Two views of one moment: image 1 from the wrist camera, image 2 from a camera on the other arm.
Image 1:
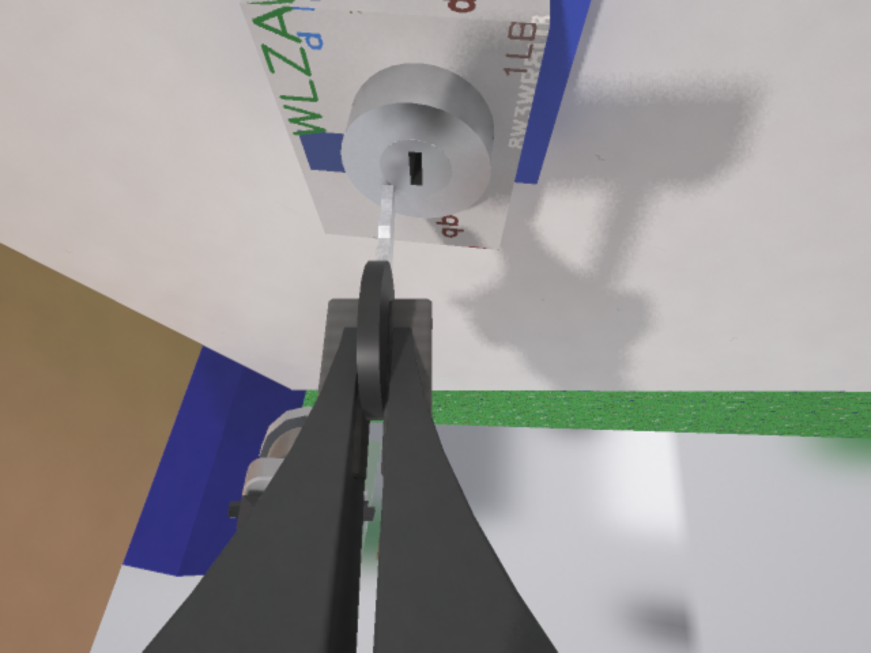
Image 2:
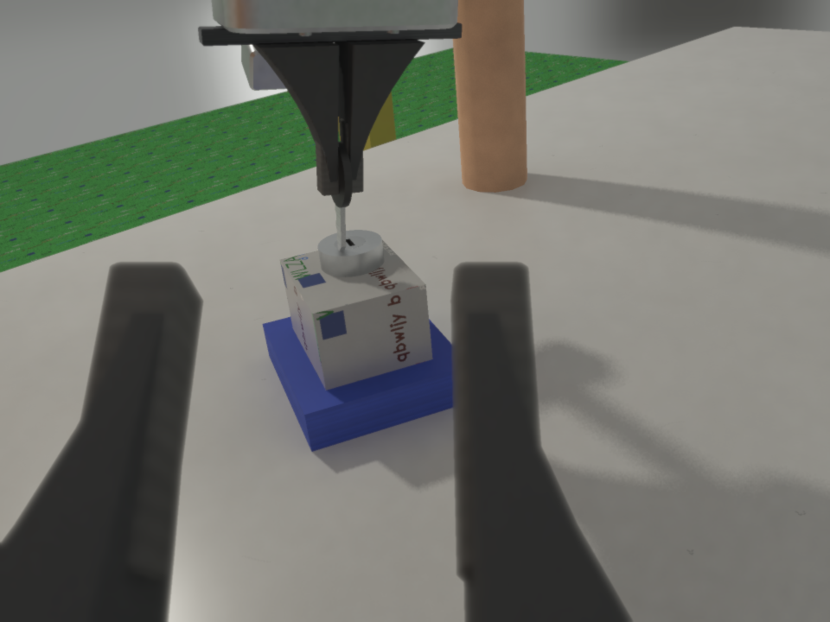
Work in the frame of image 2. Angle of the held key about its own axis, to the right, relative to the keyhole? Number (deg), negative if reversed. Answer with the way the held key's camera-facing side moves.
0
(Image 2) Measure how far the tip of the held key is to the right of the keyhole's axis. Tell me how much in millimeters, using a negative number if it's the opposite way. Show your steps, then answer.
Tip at [341, 249], keyhole at [349, 242]
Gap along the axis ≈ 0.3 mm
Pushed straight in, it lands at [341, 250]
Its miss has a component of 9.7 px to the left
Scale that way ≈ 2.21 px/mm
Offset = 9.7 / 2.21 = 4.4 mm
=> -4.4
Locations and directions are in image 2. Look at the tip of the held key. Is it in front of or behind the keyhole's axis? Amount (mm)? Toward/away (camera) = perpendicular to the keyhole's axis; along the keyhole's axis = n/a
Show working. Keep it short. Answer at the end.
Image 2: tip at [341, 249], keyhole at [349, 242]
Image 1: tip at [388, 189], keyhole at [415, 169]
Let g be the gap along the axis, d the offset away from image 2's camera, and s the offset to the right in image 2
s ≈ -4.4 mm
In image 2 it looks -2.6 mm out along the axis: 0.92 g + 0.39 d = -2.6
In image 1 it looks 5.1 mm out along the axis: 0.72 g - 0.69 d + 0.05 s = 5.1
Solving: g = 0.3 mm, d = -7.4 mm
=> In front, 7.4 mm
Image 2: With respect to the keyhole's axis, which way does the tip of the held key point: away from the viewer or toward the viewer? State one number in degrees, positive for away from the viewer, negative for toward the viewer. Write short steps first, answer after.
Tip at [341, 249]
30 mm back along its center line: [339, 185]
If it were straight, that would be at [331, 186]
The difference has a component of 0.5 px away from the viewer
At about 0.75 px/mm, that's 0.5 / 0.75 = 0.7 mm
Its rear end leans asin(0.7 / 30) = 1° that way, so its tip points toward the viewer
=> -1
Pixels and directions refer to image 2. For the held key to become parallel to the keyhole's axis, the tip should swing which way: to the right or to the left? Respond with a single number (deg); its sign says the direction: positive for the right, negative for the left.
+6
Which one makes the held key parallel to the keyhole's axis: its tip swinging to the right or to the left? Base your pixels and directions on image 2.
Right
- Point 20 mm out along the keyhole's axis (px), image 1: [401, 253]
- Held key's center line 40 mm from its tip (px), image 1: [378, 369]
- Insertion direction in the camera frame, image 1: [0.11, -0.90, 0.42]
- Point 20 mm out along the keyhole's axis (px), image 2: [344, 201]
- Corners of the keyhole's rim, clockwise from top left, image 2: [344, 239], [349, 238], [355, 245], [350, 246]
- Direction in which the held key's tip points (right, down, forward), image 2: [-0.02, 0.89, 0.45]
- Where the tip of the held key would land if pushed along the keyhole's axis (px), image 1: [388, 188]
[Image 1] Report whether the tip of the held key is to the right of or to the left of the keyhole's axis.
Left
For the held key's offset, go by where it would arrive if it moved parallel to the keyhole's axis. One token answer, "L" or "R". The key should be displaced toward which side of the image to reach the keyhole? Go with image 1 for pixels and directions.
R
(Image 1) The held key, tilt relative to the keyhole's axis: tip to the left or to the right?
Left
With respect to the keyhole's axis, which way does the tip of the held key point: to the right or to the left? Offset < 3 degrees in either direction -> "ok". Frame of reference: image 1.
Left
